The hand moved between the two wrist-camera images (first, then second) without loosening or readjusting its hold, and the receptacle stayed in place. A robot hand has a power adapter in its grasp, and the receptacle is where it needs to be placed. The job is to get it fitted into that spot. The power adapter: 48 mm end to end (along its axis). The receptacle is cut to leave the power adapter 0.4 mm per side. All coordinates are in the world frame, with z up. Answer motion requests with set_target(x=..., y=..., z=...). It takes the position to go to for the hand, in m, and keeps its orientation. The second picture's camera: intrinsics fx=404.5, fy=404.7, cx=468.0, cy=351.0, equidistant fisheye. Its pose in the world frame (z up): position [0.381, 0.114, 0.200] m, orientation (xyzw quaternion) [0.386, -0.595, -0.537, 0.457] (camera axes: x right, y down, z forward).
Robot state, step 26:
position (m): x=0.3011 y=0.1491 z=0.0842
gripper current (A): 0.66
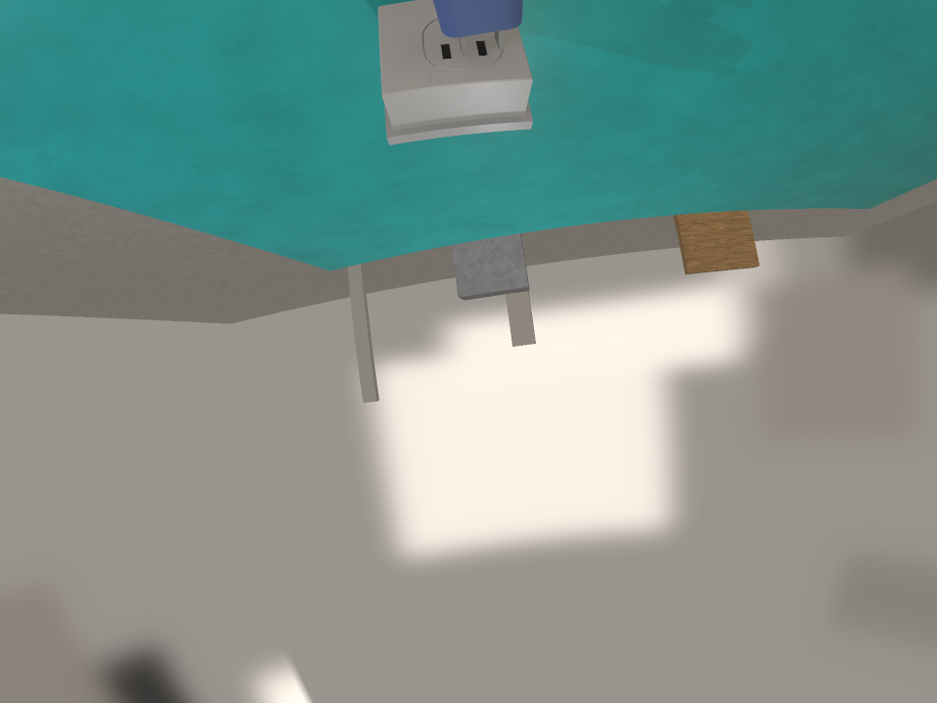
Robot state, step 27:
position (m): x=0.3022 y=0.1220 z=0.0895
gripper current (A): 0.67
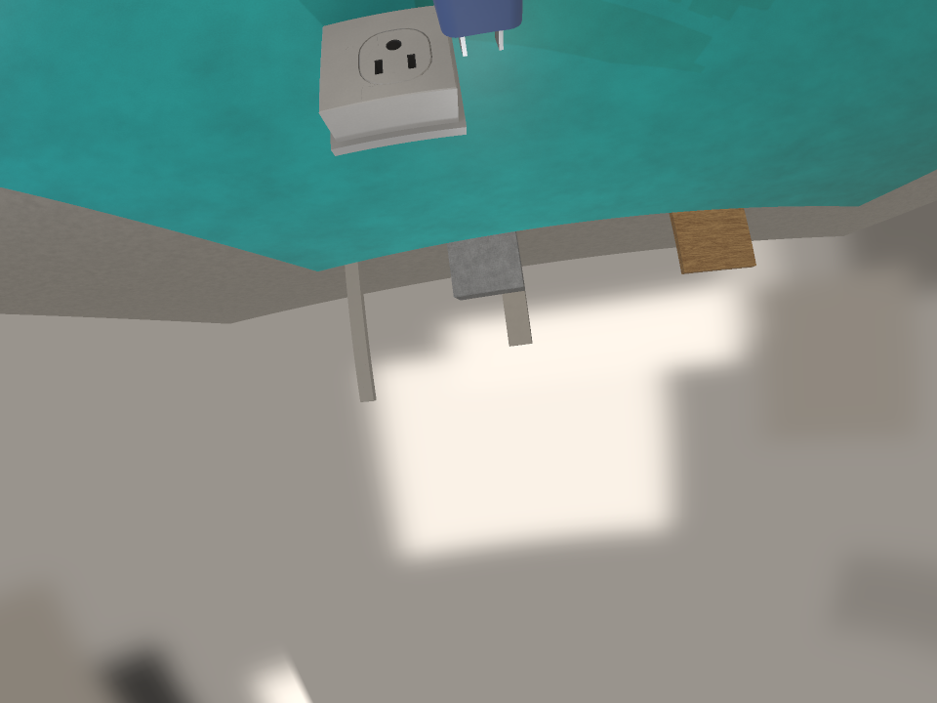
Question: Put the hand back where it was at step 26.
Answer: set_target(x=0.3011, y=0.1491, z=0.0842)
